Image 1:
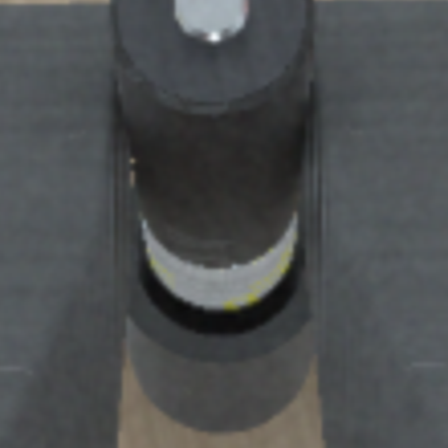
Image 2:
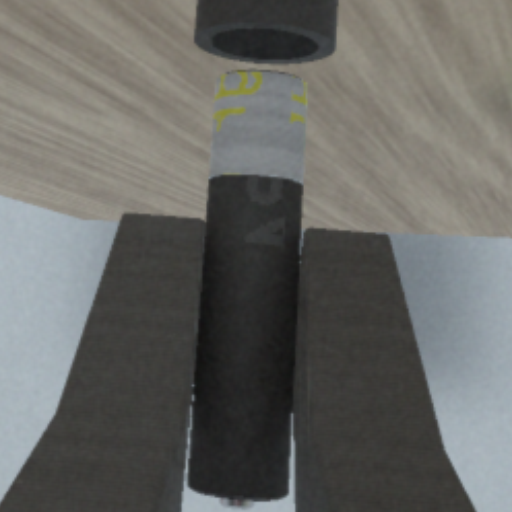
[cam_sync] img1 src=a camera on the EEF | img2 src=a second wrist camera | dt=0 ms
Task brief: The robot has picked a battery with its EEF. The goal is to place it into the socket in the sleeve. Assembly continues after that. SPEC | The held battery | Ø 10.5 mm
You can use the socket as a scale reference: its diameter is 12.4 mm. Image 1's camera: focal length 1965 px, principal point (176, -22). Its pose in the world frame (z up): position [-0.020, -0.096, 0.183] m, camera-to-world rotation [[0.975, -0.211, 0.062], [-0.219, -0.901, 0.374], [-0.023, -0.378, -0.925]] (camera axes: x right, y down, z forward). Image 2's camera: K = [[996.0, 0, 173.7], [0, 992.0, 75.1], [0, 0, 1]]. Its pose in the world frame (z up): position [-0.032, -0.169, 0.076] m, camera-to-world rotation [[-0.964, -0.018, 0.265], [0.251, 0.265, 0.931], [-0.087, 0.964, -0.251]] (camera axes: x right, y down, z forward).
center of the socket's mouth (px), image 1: (220, 251)
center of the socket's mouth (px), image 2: (264, 44)

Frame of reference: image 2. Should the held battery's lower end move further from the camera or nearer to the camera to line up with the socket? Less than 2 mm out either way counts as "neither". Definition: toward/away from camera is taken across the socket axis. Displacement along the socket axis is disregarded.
neither
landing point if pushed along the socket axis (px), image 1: (220, 251)
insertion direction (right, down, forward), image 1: [0.02, 0.38, 0.93]
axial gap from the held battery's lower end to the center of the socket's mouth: 0.42 cm
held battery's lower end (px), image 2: (261, 80)
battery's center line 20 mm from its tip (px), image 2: (251, 257)
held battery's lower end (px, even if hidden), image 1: (220, 236)
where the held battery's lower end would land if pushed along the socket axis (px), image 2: (264, 45)
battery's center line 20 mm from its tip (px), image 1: (217, 153)
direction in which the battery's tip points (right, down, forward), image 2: [0.08, -0.96, 0.25]
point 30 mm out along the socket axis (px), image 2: (246, 311)
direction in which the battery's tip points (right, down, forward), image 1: [0.03, 0.38, 0.93]

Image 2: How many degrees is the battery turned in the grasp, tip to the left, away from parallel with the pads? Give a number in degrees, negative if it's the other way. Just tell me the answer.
0
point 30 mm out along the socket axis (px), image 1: (218, 124)
